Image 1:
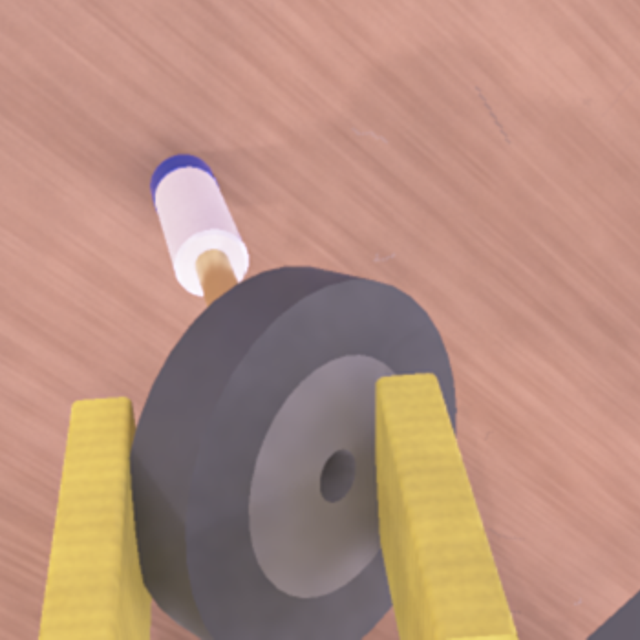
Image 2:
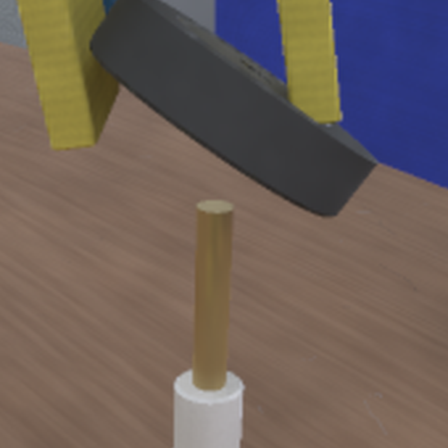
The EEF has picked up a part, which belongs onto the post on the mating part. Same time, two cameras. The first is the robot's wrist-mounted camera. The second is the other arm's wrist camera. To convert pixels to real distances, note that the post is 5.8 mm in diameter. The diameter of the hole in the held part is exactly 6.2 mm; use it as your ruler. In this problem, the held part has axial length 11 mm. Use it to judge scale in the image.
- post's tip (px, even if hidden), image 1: (252, 372)
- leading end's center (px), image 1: (271, 448)
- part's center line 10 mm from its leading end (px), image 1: (333, 473)
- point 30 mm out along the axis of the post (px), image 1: (308, 523)
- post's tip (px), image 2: (215, 206)
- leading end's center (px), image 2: (213, 127)
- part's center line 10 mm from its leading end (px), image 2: (252, 74)
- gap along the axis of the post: 13.5 mm
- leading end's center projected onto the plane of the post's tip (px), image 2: (210, 211)
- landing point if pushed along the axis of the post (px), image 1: (249, 387)
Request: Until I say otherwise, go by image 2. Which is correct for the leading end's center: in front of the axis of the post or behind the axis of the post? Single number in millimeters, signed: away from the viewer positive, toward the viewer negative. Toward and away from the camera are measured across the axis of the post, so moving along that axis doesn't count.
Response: -2.3
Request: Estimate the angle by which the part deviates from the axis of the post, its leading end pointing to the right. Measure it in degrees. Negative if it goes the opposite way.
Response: -34
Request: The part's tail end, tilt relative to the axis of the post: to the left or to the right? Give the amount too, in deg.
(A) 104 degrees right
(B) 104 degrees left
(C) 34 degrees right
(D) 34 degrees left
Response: C
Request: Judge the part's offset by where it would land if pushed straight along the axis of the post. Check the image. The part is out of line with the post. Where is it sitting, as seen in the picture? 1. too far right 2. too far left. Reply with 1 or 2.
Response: 2
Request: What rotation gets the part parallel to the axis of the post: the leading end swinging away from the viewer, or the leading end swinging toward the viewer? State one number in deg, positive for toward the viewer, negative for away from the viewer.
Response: -7
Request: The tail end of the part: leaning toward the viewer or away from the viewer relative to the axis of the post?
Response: away
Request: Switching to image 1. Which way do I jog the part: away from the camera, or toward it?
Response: toward
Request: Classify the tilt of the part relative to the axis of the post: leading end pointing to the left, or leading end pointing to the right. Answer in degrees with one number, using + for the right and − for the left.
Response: -34
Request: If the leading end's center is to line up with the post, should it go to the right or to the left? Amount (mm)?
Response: right, 1.0 mm
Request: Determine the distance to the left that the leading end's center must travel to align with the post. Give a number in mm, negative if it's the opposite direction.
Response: -1.0
